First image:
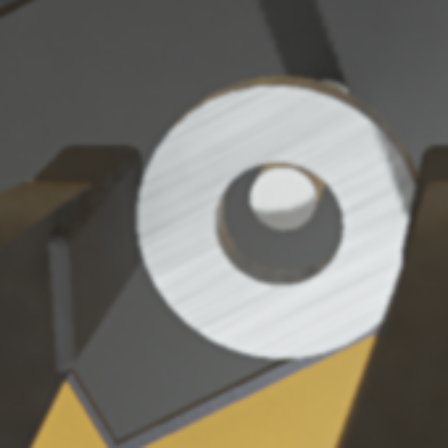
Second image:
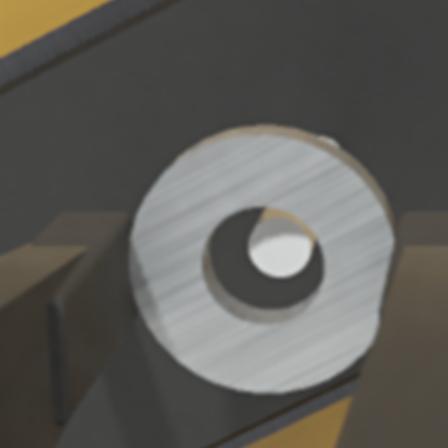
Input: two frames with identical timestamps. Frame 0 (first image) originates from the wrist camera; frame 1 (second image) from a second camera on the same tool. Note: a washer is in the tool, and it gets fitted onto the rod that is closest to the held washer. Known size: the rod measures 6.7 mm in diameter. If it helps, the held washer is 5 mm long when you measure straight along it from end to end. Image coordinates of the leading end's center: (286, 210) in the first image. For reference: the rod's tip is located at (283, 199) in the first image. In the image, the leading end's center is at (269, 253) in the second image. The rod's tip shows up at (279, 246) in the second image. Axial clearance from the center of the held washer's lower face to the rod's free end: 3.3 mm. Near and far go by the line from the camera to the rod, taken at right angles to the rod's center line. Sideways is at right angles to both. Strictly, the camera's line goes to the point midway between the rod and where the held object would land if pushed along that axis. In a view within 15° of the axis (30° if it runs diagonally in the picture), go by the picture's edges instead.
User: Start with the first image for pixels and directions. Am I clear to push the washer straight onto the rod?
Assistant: Yes. It's lined up and straight, so slide it straight on.
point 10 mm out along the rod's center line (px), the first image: (270, 227)
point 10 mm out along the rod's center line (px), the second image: (267, 273)
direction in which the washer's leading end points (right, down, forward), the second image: [0.00, -0.24, 0.97]
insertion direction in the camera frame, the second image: [0.00, -0.24, 0.97]
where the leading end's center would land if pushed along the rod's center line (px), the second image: (273, 244)
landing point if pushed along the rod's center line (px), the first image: (290, 201)
